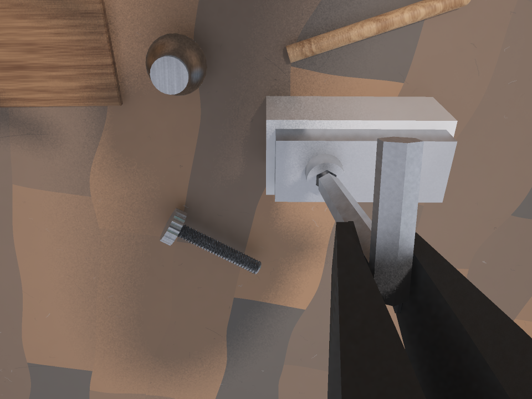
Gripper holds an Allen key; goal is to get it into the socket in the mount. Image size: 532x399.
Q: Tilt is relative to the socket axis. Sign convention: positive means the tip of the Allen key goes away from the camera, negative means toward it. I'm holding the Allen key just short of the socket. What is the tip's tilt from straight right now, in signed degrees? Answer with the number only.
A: 14.2
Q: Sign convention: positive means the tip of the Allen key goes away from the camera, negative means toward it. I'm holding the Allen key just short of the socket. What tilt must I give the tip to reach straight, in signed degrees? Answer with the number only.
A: -14.2
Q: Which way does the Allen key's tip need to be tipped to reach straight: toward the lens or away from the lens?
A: Toward the lens, by 14.2°.
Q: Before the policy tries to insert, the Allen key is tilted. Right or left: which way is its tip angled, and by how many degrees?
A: Left, 5.2 degrees
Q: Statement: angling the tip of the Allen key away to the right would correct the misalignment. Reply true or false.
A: true
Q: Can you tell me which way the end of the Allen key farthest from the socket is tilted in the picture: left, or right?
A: Right
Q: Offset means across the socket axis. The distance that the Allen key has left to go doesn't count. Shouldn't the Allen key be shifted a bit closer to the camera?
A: No
